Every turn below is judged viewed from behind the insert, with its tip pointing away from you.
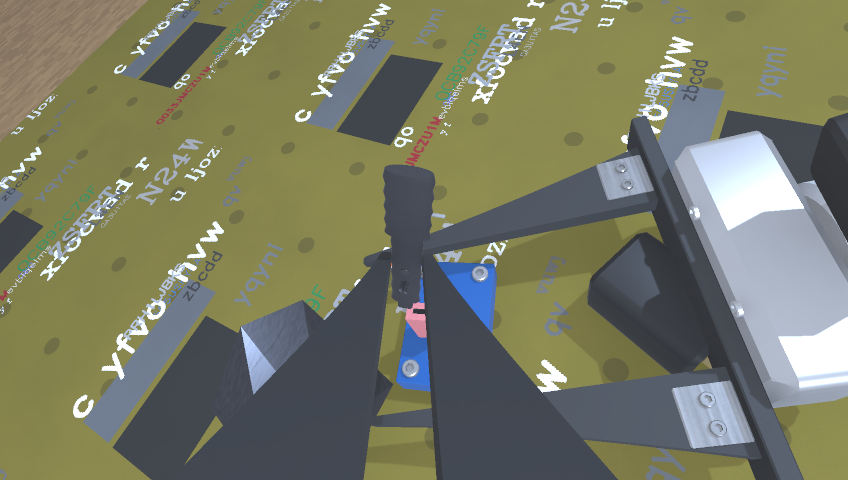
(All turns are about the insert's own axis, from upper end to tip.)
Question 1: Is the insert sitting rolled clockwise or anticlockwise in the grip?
clockwise
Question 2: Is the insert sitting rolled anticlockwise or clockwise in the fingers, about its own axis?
clockwise
